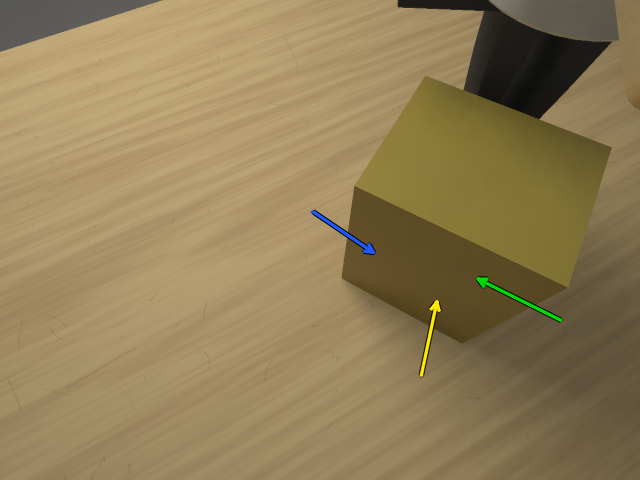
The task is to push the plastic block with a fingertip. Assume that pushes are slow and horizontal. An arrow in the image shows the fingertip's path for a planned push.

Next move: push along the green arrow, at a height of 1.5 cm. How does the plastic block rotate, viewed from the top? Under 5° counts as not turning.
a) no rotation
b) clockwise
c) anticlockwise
a
